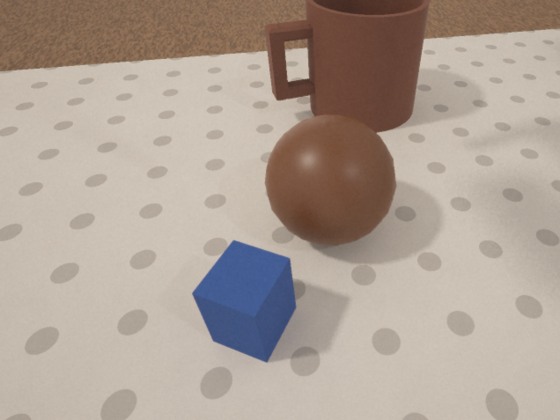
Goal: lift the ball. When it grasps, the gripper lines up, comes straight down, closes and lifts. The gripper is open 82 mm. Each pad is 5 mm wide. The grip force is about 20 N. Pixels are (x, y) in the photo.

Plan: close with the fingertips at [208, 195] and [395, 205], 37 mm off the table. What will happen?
It slips out as the fingers close.
